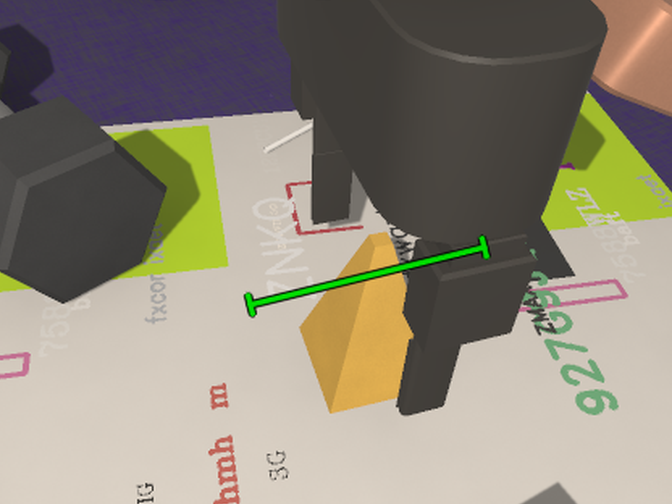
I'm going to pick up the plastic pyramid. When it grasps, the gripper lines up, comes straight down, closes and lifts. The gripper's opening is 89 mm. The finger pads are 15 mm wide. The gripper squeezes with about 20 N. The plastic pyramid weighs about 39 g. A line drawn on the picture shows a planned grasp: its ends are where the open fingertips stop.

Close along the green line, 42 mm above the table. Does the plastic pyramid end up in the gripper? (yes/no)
yes
